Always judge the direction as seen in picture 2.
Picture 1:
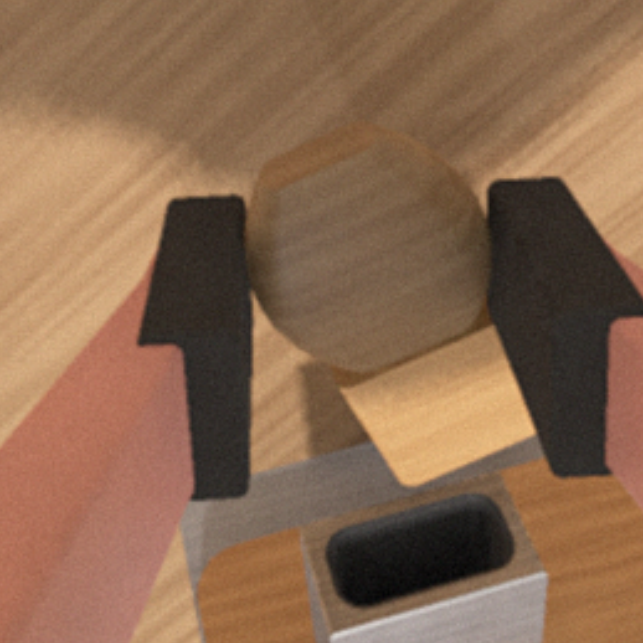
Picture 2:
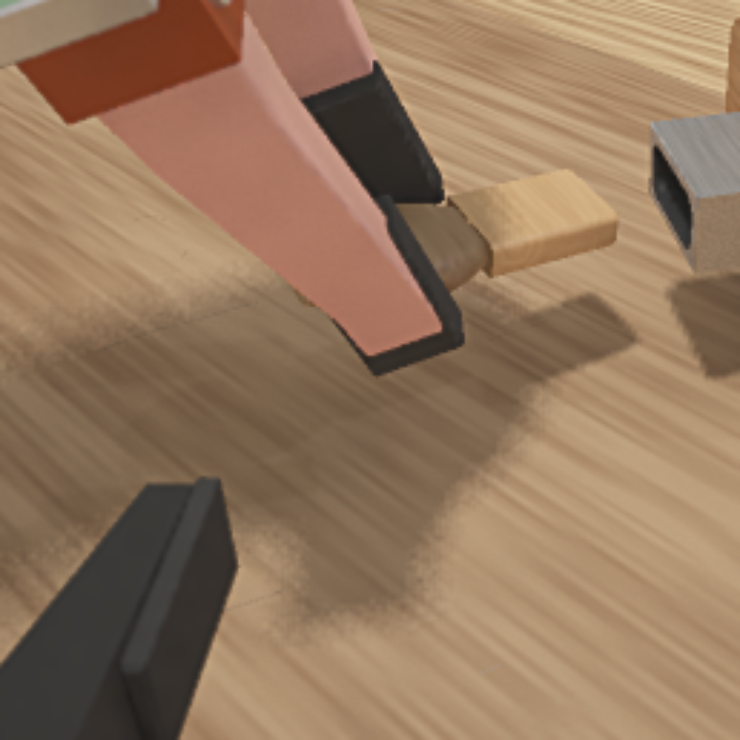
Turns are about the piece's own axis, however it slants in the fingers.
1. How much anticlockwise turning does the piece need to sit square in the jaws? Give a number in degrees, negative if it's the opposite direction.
-12
